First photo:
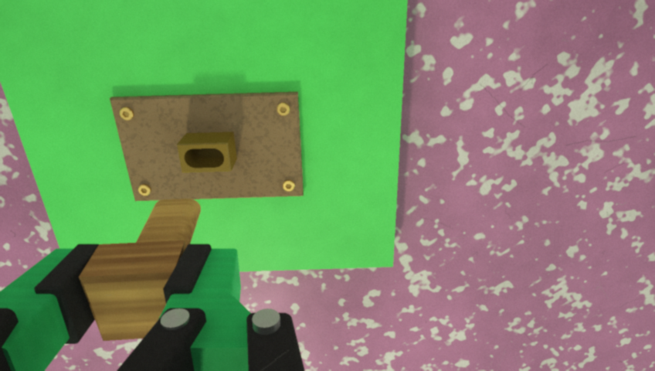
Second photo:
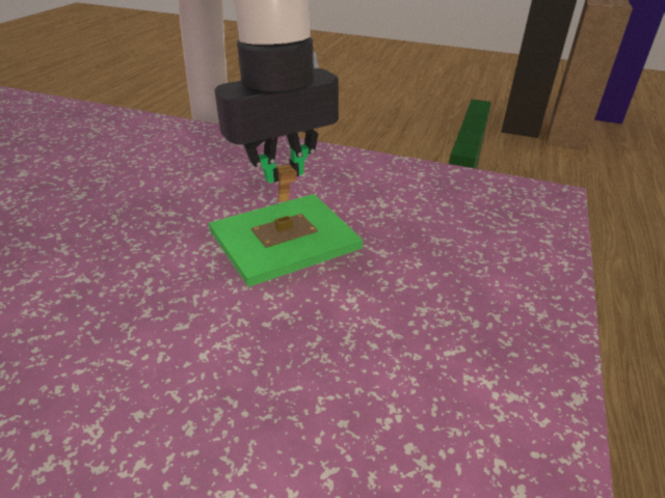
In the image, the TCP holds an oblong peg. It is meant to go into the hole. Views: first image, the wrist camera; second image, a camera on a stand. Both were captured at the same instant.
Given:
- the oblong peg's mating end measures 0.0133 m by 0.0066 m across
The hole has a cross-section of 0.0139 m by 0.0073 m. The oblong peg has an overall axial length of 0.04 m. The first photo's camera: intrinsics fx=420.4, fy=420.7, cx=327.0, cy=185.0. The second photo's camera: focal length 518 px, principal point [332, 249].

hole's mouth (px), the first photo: [204, 158]
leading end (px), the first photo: [177, 208]
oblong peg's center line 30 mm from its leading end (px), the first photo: [148, 278]
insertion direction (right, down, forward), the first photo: [-0.02, -0.43, 0.90]
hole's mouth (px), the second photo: [283, 219]
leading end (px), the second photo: [283, 199]
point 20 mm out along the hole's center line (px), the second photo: [283, 204]
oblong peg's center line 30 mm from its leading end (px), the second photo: [284, 176]
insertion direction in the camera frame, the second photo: [-0.02, 0.80, 0.60]
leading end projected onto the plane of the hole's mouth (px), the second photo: [284, 221]
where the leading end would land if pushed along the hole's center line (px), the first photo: [202, 169]

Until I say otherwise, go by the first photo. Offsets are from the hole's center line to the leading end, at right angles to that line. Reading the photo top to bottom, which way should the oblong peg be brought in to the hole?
Toward the top

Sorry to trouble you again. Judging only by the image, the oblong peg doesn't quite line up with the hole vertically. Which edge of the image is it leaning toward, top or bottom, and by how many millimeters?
Bottom, 4.2 mm

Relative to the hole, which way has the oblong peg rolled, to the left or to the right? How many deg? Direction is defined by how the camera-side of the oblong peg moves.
right, 1°

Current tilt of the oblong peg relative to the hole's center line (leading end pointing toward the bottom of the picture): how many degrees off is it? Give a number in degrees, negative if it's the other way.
-4

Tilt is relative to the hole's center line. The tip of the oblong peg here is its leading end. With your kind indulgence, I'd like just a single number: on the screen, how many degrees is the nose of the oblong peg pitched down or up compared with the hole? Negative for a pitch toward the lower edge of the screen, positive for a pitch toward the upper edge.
+4°

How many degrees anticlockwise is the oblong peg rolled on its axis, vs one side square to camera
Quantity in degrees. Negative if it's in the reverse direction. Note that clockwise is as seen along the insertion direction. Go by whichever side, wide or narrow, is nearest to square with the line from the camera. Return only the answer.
27

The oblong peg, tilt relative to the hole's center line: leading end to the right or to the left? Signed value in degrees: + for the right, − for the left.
-4

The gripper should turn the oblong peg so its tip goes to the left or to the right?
So the tip goes to the right.

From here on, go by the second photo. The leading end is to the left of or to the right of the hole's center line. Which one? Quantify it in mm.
right, 0.6 mm
